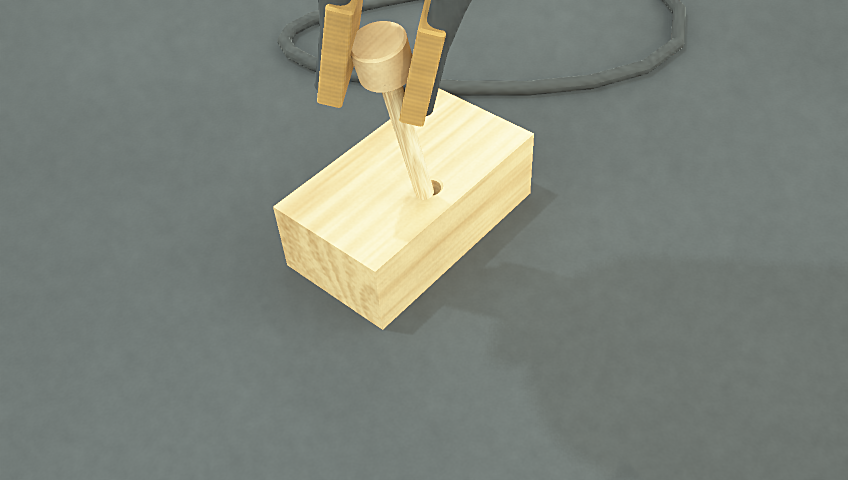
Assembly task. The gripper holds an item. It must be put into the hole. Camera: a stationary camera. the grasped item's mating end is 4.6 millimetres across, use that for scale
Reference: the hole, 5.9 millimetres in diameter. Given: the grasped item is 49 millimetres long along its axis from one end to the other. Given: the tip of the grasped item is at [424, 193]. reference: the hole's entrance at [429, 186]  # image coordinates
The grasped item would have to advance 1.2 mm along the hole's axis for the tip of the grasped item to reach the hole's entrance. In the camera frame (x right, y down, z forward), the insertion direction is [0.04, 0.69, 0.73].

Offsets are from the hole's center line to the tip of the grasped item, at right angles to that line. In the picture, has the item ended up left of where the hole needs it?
Yes
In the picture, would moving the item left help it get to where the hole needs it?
No
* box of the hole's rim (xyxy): [416, 178, 441, 194]
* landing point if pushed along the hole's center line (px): [425, 197]
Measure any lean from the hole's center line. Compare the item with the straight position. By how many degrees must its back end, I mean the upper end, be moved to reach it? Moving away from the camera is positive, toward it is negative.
+8°
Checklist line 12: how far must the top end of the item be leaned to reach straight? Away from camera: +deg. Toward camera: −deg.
8°
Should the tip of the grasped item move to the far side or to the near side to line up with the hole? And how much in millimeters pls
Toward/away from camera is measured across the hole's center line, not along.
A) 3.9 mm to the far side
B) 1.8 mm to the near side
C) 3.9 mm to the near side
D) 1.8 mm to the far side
A
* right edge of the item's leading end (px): [432, 192]
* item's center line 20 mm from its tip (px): [407, 138]
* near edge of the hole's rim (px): [429, 194]
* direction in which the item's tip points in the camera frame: [0.19, 0.57, 0.80]
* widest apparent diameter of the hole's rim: 24 px
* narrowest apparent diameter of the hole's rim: 16 px
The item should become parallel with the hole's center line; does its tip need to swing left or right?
left
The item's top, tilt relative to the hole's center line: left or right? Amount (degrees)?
9° left
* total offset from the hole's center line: 4.0 mm
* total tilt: 12°
